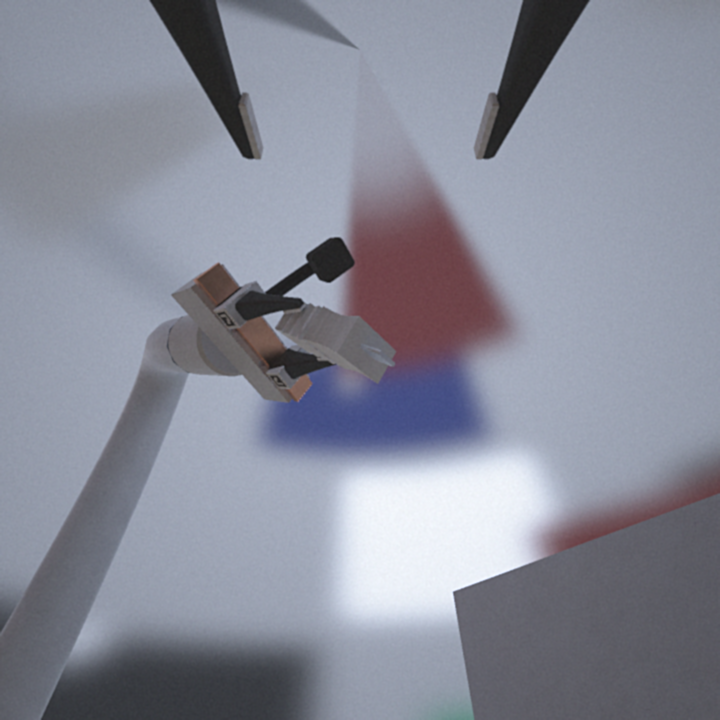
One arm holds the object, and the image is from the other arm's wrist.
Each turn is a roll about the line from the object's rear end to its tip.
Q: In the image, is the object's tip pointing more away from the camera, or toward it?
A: toward
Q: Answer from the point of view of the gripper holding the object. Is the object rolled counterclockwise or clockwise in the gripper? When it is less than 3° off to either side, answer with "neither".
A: clockwise
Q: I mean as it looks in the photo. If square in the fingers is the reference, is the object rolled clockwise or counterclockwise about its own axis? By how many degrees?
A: counterclockwise, 19.0°
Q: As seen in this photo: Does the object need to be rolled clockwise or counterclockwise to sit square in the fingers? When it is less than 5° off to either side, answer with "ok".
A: clockwise
